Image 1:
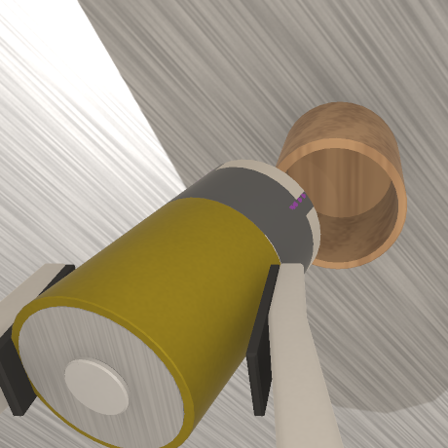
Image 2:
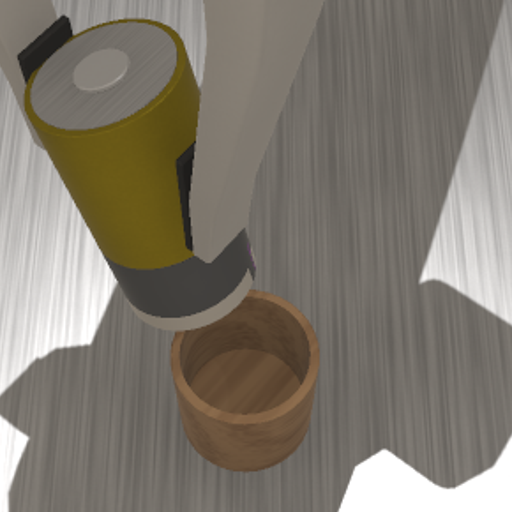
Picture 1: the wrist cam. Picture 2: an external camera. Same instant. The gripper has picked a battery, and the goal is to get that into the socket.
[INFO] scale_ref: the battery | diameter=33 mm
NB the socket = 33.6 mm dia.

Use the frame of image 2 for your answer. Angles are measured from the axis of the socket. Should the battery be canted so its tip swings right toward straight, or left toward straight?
Left
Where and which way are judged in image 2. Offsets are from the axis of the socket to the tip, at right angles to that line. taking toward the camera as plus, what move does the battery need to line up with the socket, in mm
+15 mm
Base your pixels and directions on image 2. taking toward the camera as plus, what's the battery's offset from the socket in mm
-15 mm
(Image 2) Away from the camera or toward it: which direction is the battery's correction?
Toward the camera.
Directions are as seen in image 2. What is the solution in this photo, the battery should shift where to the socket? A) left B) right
B
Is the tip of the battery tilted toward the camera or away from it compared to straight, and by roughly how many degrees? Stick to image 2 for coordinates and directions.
Toward the camera, 10.3°
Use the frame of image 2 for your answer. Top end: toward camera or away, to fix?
toward
